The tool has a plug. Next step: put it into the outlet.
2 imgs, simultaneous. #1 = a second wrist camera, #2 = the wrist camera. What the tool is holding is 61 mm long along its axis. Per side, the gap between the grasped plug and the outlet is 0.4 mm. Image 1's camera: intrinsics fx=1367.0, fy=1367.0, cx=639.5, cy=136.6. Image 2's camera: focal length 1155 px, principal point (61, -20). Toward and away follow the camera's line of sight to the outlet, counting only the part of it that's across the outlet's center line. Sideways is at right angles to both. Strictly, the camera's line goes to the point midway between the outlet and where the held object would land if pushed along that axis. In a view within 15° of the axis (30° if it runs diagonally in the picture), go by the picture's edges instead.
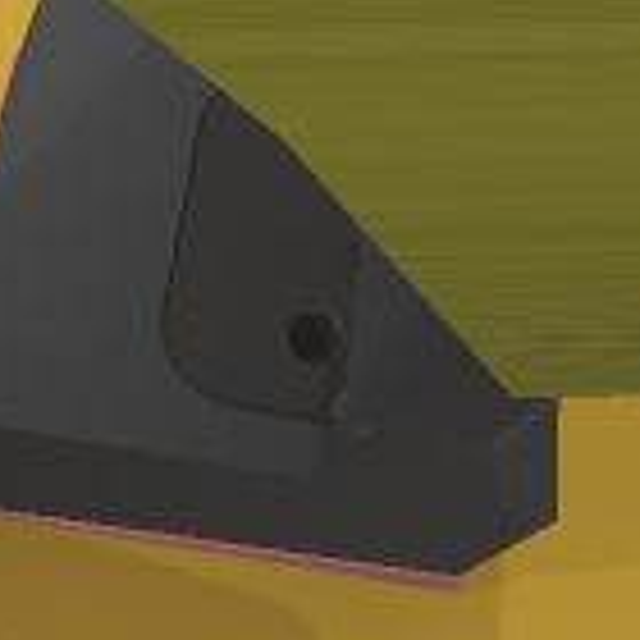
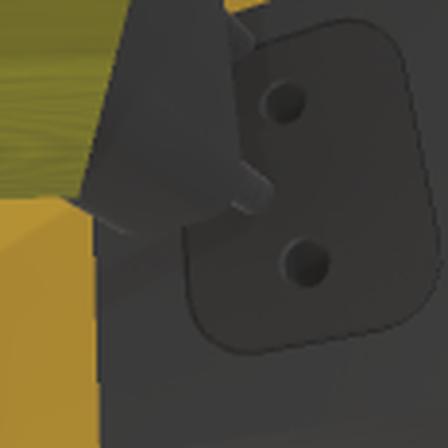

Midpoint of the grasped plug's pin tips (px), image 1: (362, 322)
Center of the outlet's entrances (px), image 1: (327, 248)
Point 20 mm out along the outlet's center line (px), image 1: (409, 155)
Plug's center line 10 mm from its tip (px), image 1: (400, 279)
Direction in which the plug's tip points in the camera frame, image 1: [-0.49, 0.49, 0.72]
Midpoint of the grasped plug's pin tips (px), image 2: (247, 119)
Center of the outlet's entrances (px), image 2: (293, 179)
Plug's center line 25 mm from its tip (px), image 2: (140, 28)
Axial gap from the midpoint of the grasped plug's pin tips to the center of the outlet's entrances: 1.7 mm
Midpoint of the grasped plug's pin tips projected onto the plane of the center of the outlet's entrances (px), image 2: (254, 124)
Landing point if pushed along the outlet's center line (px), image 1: (356, 328)
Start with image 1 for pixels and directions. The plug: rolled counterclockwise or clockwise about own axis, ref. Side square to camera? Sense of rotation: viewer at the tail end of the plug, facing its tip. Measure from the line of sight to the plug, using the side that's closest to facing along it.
Counterclockwise
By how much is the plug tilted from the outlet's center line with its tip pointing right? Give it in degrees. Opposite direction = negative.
2
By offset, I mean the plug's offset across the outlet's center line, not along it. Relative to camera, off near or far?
Near
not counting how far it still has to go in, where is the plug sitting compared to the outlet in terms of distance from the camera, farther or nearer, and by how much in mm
nearer, 4.5 mm
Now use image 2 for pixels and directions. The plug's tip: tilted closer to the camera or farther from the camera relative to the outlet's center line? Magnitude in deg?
Farther, 2 deg
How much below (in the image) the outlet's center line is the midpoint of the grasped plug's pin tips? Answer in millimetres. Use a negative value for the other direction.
-2.3
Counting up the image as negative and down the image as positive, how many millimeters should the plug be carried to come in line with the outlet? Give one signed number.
+2.3 mm
